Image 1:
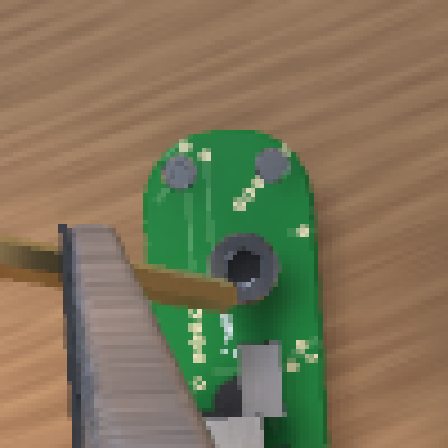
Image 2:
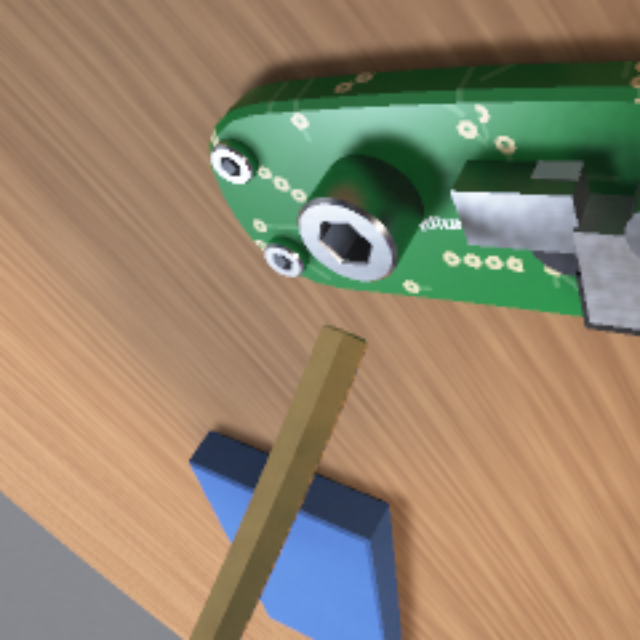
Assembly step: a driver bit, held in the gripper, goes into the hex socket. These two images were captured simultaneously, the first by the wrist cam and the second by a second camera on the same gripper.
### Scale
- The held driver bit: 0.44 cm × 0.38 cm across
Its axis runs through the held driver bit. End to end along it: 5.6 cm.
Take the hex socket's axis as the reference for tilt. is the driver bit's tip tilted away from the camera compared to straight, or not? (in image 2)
no
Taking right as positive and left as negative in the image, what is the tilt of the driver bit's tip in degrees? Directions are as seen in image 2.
-10°
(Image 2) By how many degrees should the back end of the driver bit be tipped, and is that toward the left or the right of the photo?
10°, toward the left.
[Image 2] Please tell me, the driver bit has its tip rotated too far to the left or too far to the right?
Too far to the left.
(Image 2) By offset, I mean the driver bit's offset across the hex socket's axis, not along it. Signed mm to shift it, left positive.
4.0 mm
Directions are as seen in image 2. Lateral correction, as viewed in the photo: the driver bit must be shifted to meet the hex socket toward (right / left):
Left
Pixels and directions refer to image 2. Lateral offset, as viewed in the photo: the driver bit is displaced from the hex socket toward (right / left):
Right
